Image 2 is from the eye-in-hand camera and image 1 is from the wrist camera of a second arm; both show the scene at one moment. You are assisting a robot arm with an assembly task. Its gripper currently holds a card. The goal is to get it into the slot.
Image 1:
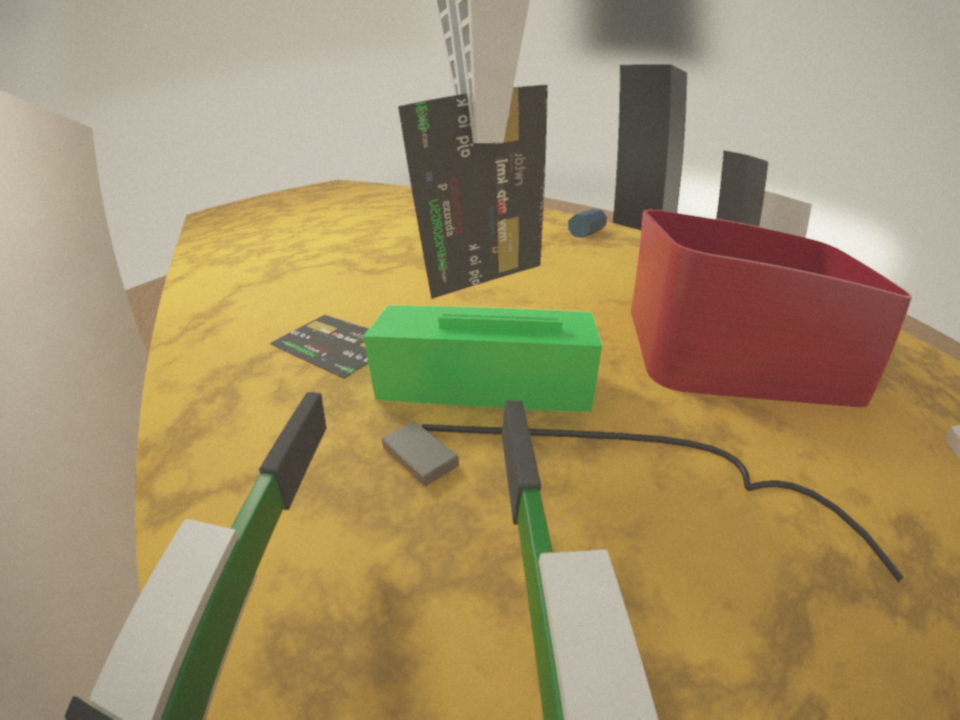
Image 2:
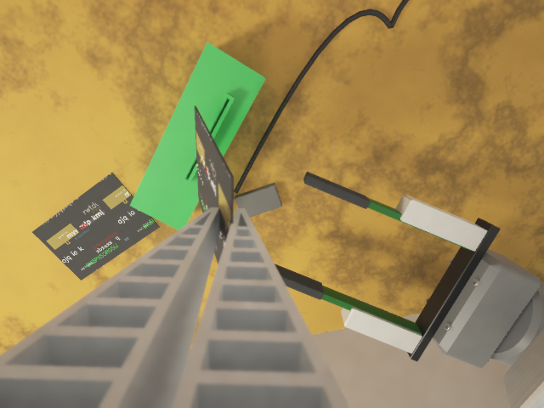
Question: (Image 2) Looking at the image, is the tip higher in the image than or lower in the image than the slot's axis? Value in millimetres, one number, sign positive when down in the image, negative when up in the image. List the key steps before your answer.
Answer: Tip at (197, 155), slot at (206, 140)
Gap along the axis ≈ 17.7 mm
Pushed straight in, it lands at (202, 149)
Its miss has a component of 8.6 px down in the image
Scale that way ≈ 1.68 px/mm
Offset = 8.6 / 1.68 = 5.1 mm
Answer: 5.1

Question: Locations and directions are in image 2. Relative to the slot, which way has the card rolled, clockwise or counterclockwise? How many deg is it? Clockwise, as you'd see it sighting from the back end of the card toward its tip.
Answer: counterclockwise, 28 degrees

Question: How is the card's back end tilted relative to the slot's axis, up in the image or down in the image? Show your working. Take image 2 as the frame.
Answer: Tip at (197, 155)
50 mm back along its center line: (213, 198)
If it were straight, that would be at (174, 181)
The difference has a component of 19.7 px down in the image
At about 2.27 px/mm, that's 19.7 / 2.27 = 8.7 mm
Its back end leans asin(8.7 / 50) = 10° that way, so its tip points up in the image
Answer: down

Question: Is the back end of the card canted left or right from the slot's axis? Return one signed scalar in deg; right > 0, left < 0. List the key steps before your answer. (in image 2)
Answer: Tip at (197, 155)
50 mm back along its center line: (213, 198)
If it were straight, that would be at (174, 181)
The difference has a component of 36.2 px right
At about 2.38 px/mm, that's 36.2 / 2.38 = 15.2 mm
Its back end leans asin(15.2 / 50) = 18° that way, so its tip points left
Answer: 18
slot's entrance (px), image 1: (500, 317)
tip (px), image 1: (487, 281)
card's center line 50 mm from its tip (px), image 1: (482, 182)
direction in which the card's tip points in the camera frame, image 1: [0.05, 0.62, 0.78]
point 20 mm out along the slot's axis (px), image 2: (200, 147)
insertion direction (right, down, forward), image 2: [0.00, -0.35, 0.94]
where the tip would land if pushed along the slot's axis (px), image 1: (487, 316)
